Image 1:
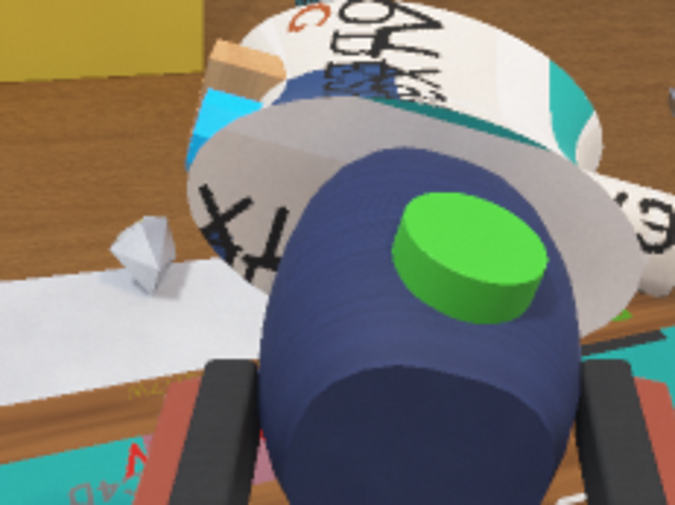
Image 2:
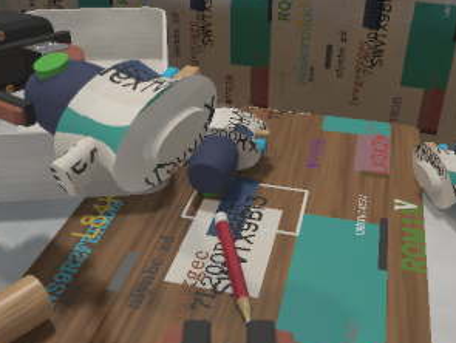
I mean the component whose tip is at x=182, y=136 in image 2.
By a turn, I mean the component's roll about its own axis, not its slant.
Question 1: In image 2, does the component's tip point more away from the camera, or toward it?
toward
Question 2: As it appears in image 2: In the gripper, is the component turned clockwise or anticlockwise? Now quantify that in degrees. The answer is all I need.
anticlockwise, 17.5 degrees
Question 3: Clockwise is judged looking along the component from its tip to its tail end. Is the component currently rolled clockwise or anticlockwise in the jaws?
anticlockwise
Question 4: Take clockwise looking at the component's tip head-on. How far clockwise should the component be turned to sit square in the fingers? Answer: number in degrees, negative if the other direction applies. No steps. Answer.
+17.5
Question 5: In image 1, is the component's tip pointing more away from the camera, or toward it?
away
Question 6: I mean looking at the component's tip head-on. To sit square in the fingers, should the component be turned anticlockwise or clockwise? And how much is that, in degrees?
clockwise, 17.5 degrees
